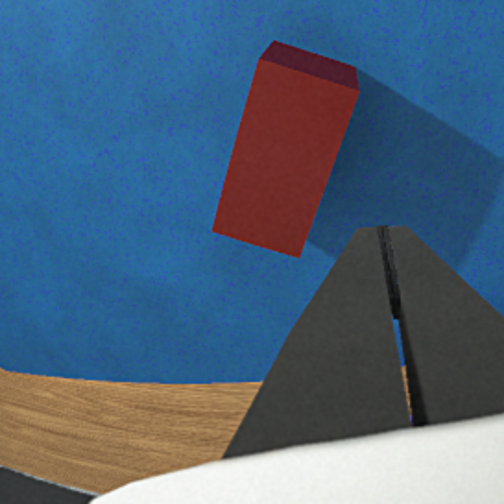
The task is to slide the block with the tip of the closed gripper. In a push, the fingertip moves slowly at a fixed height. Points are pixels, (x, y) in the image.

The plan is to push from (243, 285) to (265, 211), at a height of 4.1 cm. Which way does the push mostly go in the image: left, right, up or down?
up

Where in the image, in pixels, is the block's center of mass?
(285, 146)

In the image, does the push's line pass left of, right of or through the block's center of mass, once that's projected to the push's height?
Through it

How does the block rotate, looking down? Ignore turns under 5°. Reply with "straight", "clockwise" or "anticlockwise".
straight
